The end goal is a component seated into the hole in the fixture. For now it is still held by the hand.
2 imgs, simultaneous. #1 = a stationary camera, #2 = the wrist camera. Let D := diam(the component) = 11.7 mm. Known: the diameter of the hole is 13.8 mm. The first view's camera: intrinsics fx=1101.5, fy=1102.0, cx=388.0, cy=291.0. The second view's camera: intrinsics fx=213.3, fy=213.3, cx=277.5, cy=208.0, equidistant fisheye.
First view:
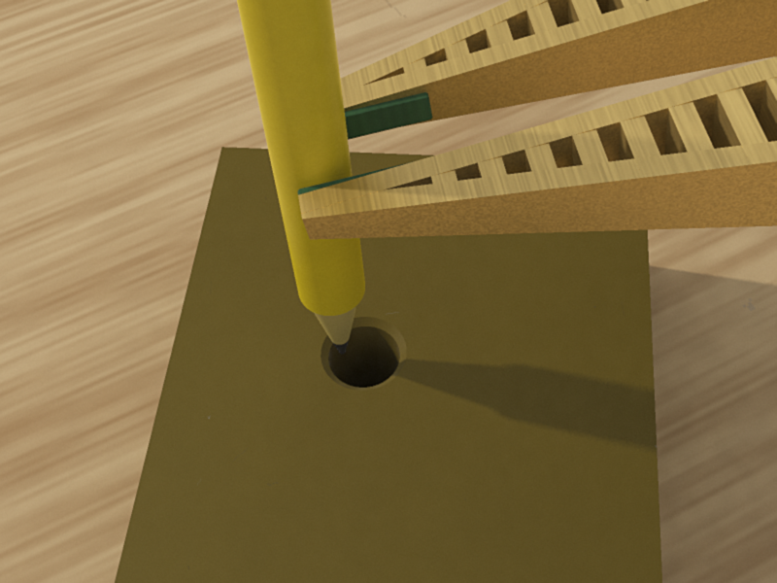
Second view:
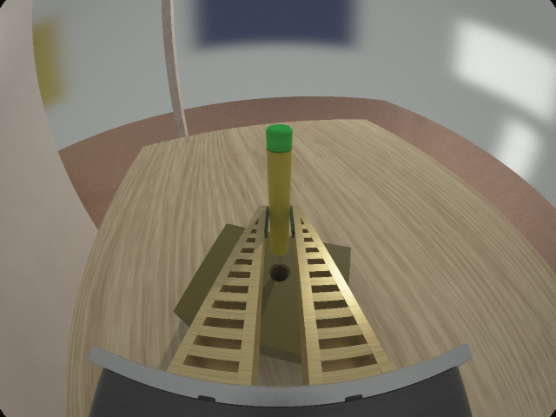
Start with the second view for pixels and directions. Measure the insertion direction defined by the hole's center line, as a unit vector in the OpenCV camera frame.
[0.01, 0.77, 0.64]
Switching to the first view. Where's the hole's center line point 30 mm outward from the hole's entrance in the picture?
x=351, y=259
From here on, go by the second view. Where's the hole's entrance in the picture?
x=279, y=272
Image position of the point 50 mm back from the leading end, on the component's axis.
x=279, y=215
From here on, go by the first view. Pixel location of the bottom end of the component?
x=342, y=351
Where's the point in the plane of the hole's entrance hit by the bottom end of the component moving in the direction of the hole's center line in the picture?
x=343, y=355
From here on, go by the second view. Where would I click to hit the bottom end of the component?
x=279, y=267
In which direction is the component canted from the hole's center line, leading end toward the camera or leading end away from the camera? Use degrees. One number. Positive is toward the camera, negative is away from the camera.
0
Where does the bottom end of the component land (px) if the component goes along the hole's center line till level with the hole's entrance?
x=279, y=268
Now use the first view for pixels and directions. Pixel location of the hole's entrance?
x=363, y=352
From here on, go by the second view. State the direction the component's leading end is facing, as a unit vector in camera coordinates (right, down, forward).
[0.01, 0.77, 0.64]
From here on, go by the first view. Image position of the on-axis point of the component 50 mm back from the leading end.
x=313, y=179
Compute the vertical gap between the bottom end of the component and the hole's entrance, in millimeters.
1.4 mm
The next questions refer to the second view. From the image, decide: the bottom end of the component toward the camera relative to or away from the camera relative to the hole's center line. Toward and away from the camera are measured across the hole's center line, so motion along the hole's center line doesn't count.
away
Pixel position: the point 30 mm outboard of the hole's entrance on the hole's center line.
x=279, y=246
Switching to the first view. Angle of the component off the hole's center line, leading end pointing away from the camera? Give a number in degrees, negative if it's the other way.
0
